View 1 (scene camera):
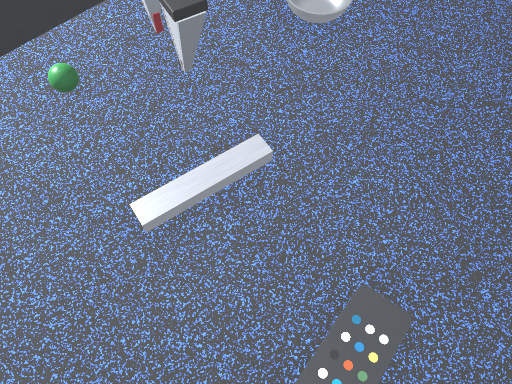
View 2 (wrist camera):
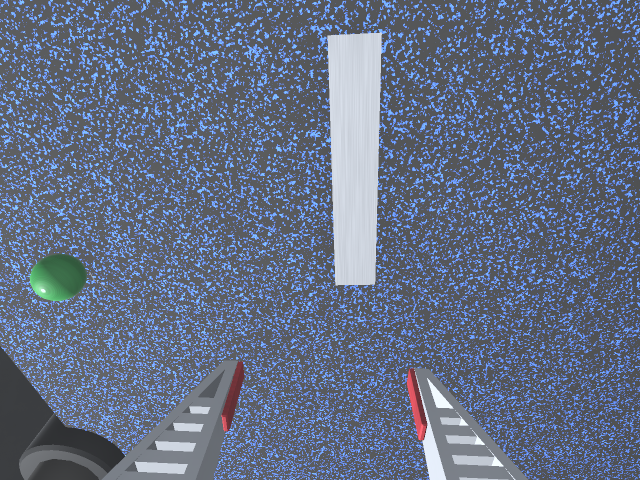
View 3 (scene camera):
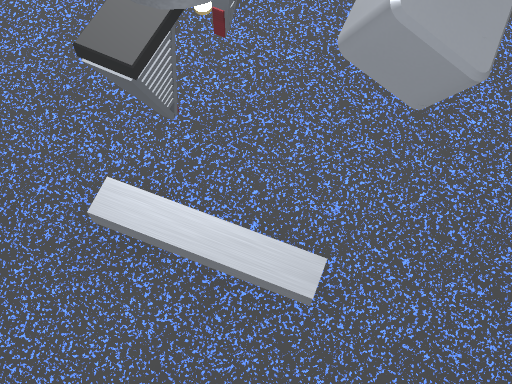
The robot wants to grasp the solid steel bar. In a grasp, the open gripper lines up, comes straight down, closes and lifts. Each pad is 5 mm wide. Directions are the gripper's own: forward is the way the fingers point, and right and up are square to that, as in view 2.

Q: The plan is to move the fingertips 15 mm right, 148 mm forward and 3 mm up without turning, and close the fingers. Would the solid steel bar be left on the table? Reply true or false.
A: false

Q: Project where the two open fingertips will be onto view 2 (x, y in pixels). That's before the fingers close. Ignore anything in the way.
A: (325, 168) and (391, 170)

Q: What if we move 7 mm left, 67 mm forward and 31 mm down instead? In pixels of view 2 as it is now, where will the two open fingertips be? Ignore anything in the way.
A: (268, 301) and (356, 304)

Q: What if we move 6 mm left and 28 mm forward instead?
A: (243, 294) and (369, 299)
